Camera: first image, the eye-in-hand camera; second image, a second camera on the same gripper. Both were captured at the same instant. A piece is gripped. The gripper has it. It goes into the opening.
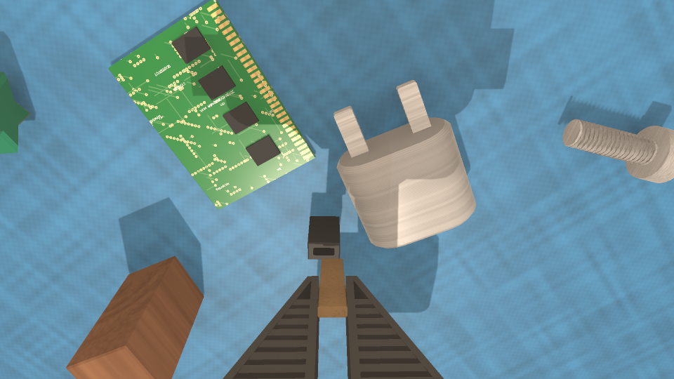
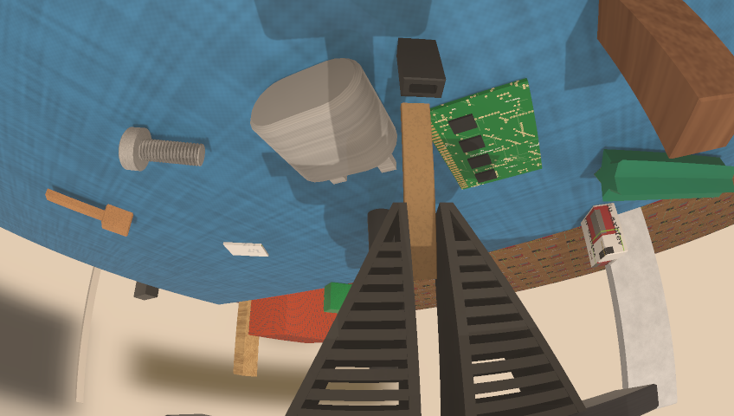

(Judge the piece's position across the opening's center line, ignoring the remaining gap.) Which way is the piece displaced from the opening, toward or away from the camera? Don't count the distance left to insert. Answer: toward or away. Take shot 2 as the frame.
toward

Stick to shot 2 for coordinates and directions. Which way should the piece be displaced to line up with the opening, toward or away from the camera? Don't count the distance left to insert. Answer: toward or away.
away

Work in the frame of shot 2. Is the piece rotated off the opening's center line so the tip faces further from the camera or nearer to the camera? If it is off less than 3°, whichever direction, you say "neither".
nearer

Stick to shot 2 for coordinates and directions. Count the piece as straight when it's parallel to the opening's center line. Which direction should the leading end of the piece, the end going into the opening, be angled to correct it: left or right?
left

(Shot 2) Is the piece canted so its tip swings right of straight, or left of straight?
Right
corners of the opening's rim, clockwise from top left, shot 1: [313, 247], [334, 247], [334, 255], [313, 255]
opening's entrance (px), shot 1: [323, 251]

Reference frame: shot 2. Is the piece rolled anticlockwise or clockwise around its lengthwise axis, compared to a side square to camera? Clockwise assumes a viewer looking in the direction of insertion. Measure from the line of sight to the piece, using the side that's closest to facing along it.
clockwise
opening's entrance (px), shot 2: [423, 88]
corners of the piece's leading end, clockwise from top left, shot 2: [401, 102], [429, 103], [428, 108], [400, 107]
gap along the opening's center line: 6.8 mm
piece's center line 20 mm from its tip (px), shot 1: [332, 281]

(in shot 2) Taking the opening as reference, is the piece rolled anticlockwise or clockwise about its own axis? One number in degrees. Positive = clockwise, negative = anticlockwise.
-1
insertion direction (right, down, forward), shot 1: [-0.01, -0.43, 0.90]
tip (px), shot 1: [332, 262]

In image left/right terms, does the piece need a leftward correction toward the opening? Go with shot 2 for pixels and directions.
No
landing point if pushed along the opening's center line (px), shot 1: [332, 251]
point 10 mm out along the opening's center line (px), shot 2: [427, 114]
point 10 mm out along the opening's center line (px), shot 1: [323, 268]
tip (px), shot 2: [414, 105]
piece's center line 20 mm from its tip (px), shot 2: [418, 180]
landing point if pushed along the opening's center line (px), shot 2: [412, 88]

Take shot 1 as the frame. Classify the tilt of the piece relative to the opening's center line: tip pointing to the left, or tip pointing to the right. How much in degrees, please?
0°
